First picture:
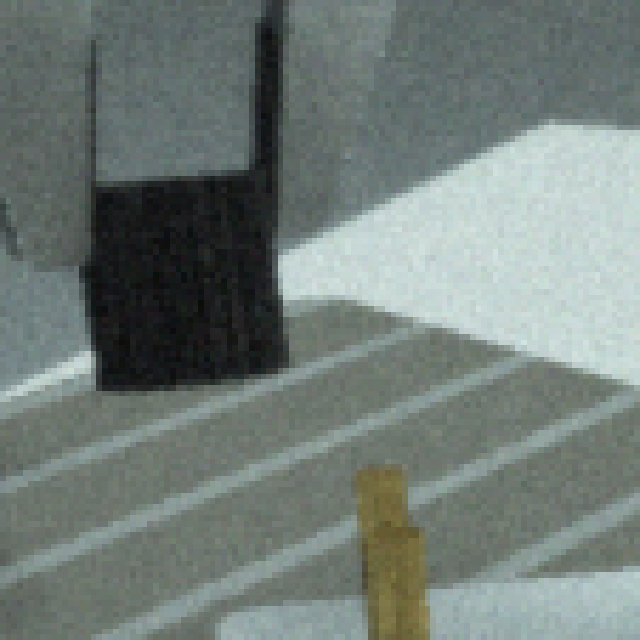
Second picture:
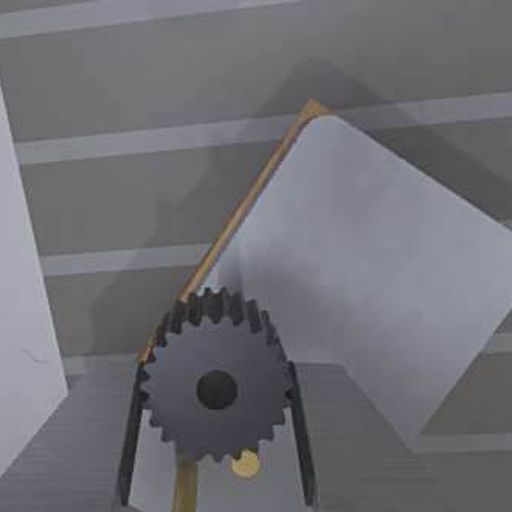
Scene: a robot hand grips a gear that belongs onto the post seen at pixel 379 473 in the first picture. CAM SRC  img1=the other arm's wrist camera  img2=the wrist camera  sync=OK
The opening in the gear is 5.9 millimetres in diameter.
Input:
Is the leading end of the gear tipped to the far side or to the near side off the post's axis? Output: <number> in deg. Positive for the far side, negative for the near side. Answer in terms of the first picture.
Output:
-3
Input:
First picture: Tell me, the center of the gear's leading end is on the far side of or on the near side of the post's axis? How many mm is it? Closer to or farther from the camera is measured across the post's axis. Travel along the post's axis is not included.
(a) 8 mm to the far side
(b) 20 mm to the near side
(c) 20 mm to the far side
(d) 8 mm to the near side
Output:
c
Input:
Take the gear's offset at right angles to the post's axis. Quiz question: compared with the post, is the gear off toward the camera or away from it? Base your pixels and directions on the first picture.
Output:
Away from it
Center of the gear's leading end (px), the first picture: [194, 376]
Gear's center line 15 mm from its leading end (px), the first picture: [175, 241]
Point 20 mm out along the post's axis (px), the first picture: [362, 280]
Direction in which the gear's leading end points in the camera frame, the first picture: [0.10, 0.97, 0.22]
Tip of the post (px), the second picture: [245, 463]
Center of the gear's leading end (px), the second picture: [216, 347]
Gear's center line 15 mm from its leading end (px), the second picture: [216, 374]
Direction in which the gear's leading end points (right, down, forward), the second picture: [0.00, -0.13, 0.99]
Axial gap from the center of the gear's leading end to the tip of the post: 8 mm
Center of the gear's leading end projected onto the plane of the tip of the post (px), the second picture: [216, 332]
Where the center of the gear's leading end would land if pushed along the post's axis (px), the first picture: [203, 449]
